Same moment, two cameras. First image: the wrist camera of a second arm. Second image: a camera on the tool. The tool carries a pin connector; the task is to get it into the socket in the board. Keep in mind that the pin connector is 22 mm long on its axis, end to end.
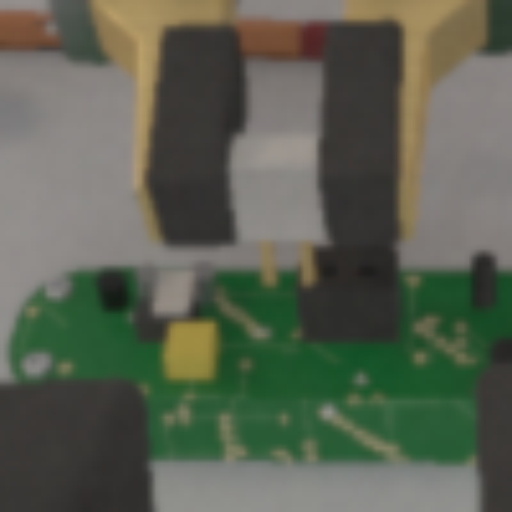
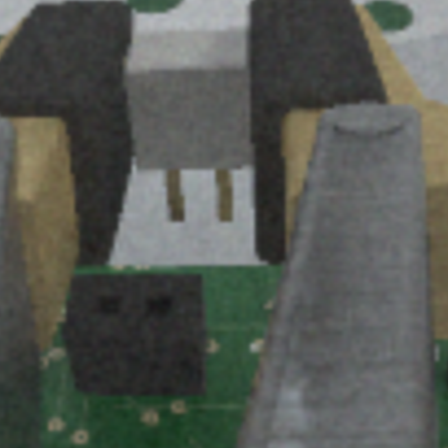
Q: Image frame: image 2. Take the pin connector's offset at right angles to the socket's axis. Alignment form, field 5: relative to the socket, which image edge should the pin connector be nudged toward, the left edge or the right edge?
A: Left edge
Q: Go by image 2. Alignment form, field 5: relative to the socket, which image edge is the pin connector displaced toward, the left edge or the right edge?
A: Right edge
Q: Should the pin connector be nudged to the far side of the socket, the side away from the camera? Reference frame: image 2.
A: No
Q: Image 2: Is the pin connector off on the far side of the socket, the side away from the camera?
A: Yes
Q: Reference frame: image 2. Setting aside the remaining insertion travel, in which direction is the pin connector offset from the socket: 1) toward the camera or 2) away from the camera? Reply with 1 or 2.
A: 2
